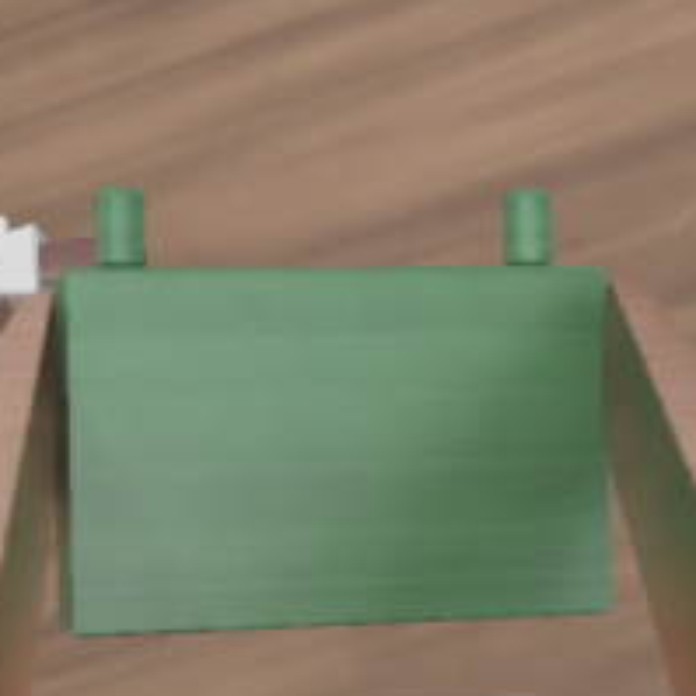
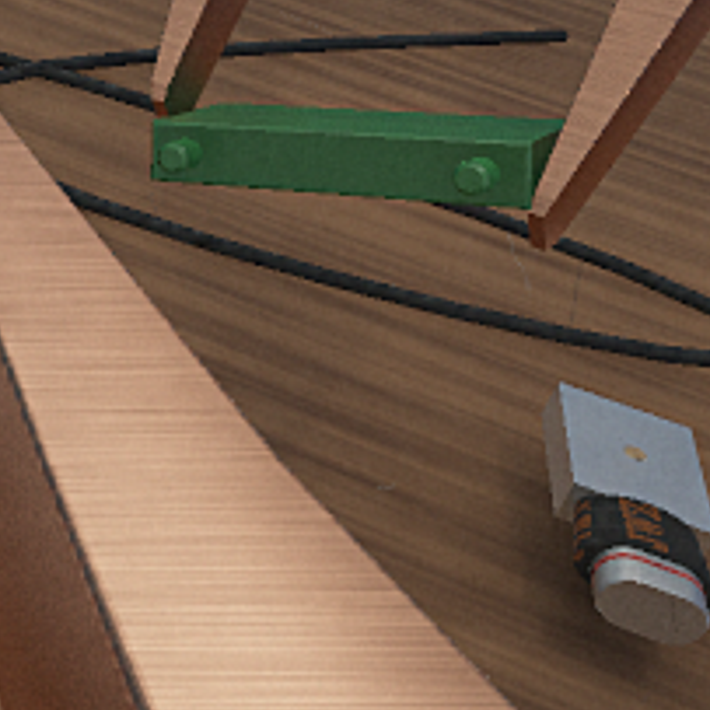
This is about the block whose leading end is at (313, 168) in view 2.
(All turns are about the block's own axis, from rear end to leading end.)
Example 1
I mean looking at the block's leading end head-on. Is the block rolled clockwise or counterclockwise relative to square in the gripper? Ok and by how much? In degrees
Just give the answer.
Counterclockwise, 14°
